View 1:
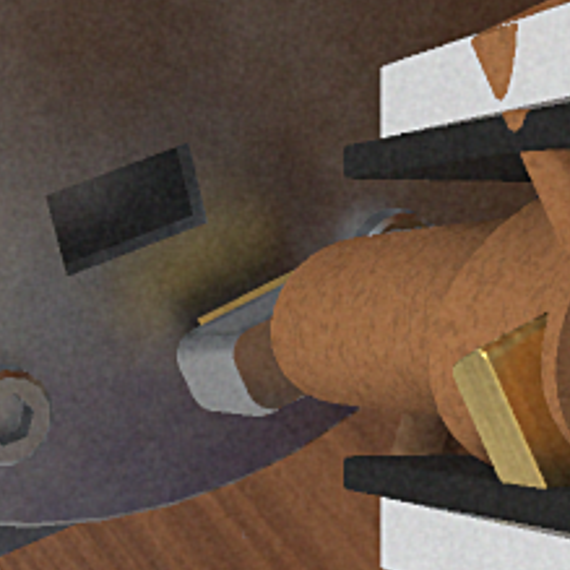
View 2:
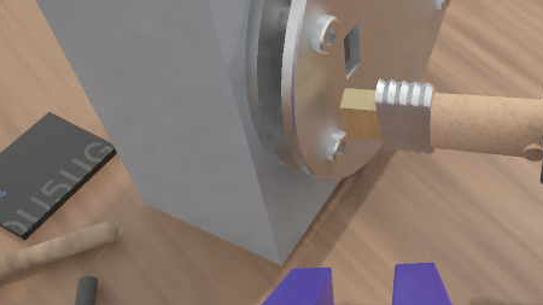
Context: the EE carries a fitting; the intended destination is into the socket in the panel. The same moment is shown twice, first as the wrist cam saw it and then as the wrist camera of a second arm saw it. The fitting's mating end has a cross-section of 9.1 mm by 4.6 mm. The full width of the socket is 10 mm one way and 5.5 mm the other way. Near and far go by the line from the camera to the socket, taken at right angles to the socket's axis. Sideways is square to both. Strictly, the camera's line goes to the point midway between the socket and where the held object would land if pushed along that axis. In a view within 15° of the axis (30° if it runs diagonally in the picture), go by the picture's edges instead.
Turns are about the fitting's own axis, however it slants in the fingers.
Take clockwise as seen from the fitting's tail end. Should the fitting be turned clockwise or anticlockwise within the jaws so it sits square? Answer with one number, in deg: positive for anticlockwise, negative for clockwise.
-25.9
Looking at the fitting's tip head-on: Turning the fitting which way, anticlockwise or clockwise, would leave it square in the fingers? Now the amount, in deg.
25.9° anticlockwise
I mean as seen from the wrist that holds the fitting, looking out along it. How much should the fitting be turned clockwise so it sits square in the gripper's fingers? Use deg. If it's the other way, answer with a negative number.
25.9
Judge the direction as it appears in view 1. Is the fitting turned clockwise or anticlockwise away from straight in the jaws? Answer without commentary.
anticlockwise
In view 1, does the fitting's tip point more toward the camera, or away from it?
away
